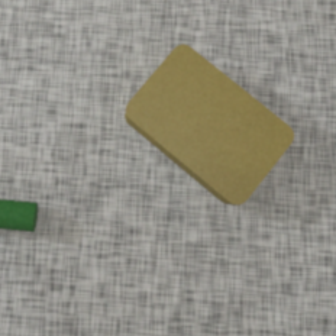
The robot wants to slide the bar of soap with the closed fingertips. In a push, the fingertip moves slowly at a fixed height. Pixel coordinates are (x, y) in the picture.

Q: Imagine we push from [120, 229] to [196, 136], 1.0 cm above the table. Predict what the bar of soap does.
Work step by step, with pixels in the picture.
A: In the picture, it goes mostly up.
The center of mass is at [206, 125].
The push's line passes through the center of mass.
Pushing up, through the center of mass, slides it with almost no turn.
Answer: It slides along with almost no turn.
